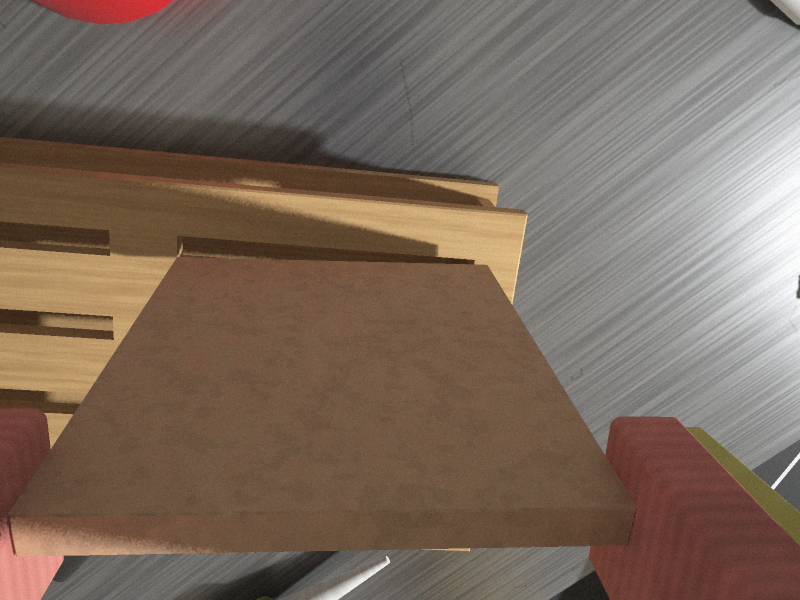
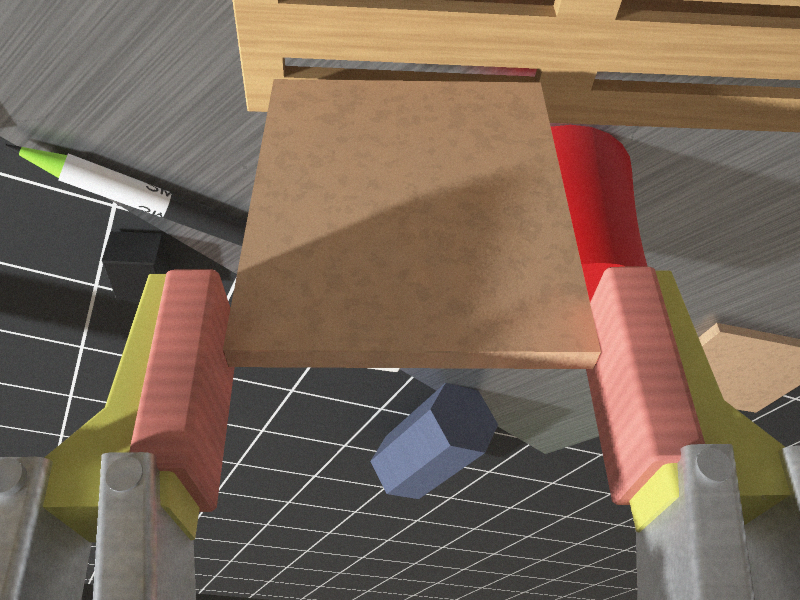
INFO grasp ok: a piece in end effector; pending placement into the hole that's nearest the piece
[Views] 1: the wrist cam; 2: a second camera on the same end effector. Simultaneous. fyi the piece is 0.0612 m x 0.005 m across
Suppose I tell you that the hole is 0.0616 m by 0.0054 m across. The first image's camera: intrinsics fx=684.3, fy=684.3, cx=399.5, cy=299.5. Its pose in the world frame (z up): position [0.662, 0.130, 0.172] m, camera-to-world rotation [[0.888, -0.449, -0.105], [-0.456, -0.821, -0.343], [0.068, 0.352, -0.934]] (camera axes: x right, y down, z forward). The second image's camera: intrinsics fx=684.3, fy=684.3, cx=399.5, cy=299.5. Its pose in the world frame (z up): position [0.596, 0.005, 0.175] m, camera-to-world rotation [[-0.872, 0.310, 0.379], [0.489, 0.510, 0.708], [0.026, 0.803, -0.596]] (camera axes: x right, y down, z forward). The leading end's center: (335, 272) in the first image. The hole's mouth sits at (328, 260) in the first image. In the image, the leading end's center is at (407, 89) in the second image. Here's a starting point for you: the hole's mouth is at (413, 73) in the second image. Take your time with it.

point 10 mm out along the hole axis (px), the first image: (326, 275)
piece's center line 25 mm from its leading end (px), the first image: (335, 324)
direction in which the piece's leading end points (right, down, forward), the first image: [-0.09, -0.38, 0.92]
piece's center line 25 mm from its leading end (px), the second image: (408, 160)
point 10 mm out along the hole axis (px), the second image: (414, 99)
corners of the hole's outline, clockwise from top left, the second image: (282, 57), (542, 68), (537, 87), (283, 77)
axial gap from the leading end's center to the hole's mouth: 7 mm
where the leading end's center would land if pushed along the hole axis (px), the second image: (406, 71)
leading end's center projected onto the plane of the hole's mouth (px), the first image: (336, 262)

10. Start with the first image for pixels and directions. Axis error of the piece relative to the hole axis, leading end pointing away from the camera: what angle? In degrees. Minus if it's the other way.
-2

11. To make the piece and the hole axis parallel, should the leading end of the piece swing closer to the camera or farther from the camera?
farther

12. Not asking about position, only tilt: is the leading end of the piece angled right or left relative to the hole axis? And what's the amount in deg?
1° left

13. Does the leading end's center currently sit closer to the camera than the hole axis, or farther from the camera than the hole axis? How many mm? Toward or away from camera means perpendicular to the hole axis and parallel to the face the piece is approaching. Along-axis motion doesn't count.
0 mm

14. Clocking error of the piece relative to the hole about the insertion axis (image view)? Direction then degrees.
CCW 3 deg
